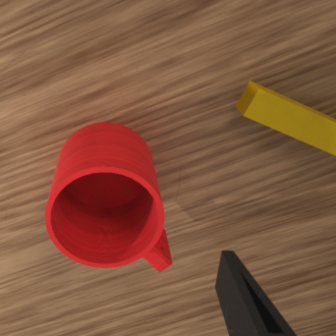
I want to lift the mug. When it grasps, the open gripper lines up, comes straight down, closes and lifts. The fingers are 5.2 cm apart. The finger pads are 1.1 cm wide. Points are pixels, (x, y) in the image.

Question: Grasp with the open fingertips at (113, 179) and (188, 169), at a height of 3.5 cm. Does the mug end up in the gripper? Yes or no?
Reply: Yes
